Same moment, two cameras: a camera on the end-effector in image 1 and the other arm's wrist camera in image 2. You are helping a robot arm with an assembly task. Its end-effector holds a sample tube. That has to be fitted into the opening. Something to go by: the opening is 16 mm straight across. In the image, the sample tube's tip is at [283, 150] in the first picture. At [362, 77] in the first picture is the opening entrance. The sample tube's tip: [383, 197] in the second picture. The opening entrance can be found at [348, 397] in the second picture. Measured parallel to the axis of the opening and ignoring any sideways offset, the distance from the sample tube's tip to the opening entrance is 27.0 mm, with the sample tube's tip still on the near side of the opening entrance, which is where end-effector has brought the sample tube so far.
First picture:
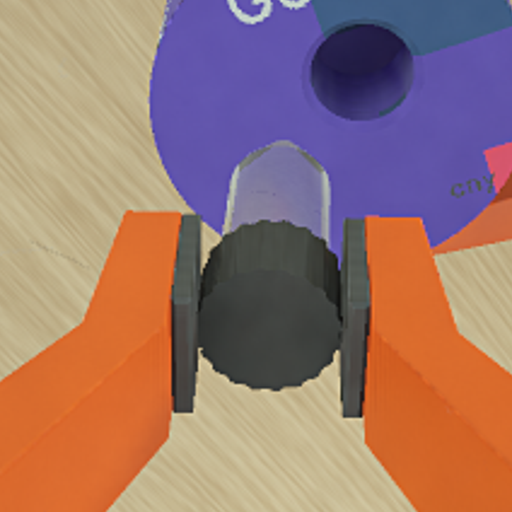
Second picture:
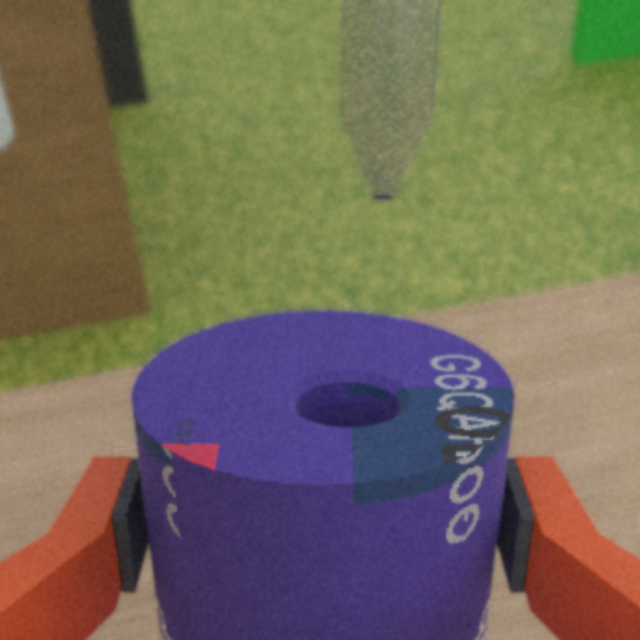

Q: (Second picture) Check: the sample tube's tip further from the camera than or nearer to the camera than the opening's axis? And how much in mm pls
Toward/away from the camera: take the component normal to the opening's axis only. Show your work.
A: The second picture: tip at [383, 197], opening at [348, 397]
The first picture: tip at [283, 150], opening at [362, 77]
Let g be the gap along the axis, d the offset away from the second picture's camera, and s the offset to the right in the second picture
s ≈ 4.4 mm
In the second picture it looks 29.0 mm out along the axis: 0.89 g + 0.46 d - 0.01 s = 29.0
In the first picture it looks -11.7 mm across the axis (right is positive): -0.99 d - 0.17 s = -11.7
Solving: g = 26.9 mm, d = 11.1 mm
=> further, 11.1 mm

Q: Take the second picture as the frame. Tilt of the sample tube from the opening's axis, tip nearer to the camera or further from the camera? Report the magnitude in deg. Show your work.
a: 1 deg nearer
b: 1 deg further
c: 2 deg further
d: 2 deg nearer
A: If it were straight, the sample tube would be seen about 74° from end-on
It's seen about 76° from end-on
Its back end leans 76 - 74 = 2° further from the camera, so its tip points nearer to the camera
=> d
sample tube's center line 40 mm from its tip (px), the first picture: [269, 310]
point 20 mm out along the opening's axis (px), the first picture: [368, 134]
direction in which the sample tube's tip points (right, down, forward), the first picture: [0.06, -0.55, 0.83]
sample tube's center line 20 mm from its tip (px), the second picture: [389, 46]
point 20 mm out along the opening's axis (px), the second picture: [350, 270]
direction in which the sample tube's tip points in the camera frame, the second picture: [0.00, 0.85, 0.52]
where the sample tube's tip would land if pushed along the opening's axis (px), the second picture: [377, 366]
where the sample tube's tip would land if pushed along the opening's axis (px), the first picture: [284, 71]

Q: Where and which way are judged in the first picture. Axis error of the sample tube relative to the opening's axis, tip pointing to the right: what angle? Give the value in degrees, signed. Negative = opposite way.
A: 2

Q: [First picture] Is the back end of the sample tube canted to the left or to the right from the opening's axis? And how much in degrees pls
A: left, 2 deg
